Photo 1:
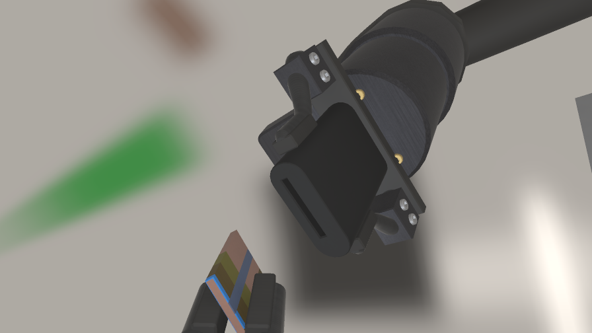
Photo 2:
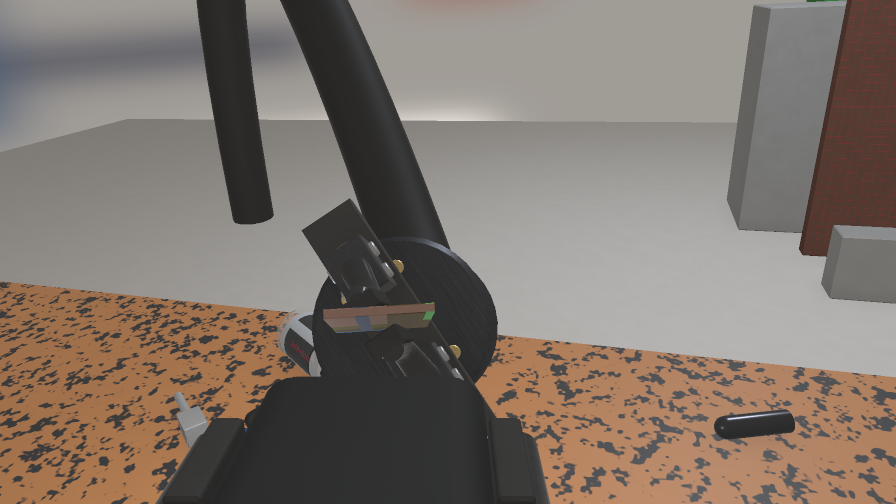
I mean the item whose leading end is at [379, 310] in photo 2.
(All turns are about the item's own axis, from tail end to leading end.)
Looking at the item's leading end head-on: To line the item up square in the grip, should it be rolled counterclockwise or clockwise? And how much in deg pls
counterclockwise, 30 deg
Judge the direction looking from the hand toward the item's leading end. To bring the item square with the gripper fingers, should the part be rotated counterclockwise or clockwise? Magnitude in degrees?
clockwise, 30 deg
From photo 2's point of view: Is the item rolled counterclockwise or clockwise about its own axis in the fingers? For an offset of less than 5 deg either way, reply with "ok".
clockwise
